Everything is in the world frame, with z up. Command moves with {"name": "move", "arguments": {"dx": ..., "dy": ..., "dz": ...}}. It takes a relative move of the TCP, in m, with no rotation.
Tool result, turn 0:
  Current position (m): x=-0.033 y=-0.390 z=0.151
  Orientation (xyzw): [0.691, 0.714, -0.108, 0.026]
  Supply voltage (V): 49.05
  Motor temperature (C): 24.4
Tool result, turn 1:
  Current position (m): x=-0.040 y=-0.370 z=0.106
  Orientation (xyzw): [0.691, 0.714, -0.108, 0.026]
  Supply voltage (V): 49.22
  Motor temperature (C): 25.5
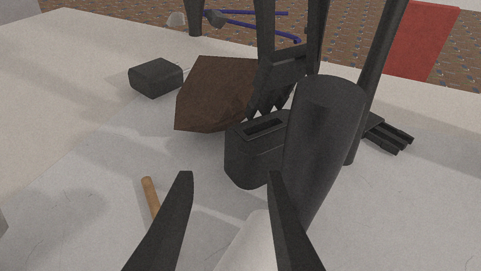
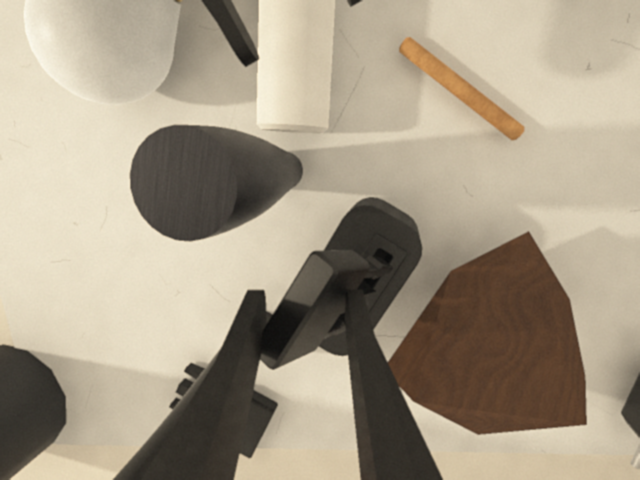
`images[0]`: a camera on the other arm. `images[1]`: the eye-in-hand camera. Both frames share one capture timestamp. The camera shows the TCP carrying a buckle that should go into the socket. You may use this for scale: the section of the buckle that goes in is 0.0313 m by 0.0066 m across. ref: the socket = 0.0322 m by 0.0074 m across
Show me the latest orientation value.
[0.691, 0.714, -0.108, 0.026]

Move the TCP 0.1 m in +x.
{"name": "move", "arguments": {"dx": 0.100, "dy": 0.000, "dz": 0.000}}
